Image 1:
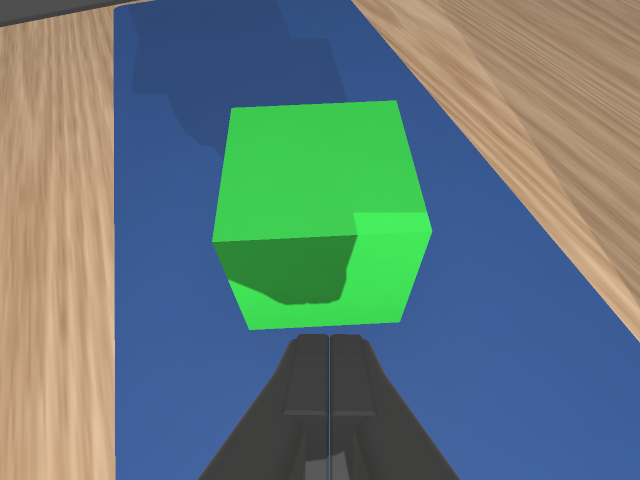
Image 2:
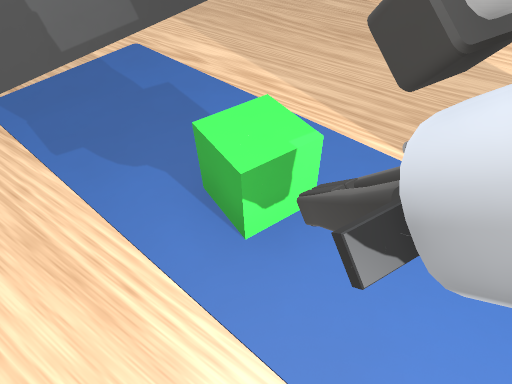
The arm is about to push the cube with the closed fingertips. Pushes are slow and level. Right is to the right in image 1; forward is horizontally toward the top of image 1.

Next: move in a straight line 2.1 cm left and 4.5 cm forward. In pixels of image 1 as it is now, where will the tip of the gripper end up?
[267, 239]

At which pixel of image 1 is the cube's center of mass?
[319, 220]

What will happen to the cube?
It slides, and turns clockwise by about 15° (seen from above).

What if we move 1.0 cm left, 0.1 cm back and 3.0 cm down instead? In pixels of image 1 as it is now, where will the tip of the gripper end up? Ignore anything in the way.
[298, 399]

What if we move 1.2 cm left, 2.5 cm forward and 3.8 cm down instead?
[296, 336]

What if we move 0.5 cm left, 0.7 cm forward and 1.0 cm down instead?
[311, 357]

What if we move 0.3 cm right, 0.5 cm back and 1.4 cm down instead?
[339, 402]
